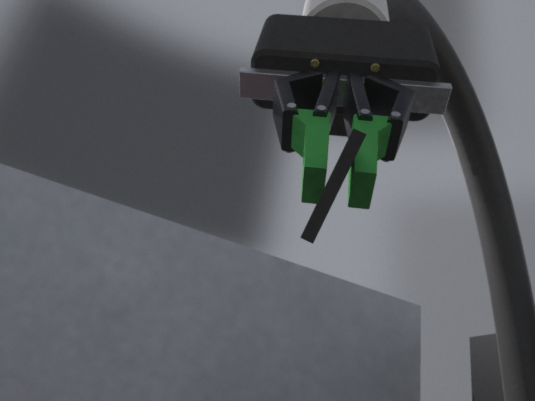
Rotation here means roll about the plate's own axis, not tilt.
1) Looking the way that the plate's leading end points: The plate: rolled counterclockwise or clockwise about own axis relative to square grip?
Counterclockwise
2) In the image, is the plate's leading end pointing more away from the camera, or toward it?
Toward
